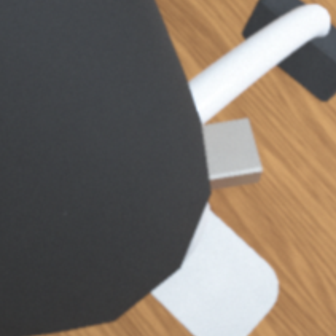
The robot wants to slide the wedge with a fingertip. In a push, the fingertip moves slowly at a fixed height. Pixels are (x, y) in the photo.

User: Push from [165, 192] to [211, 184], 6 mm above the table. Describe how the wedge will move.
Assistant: It slides, and turns counterclockwise by about 35° (seen from above).
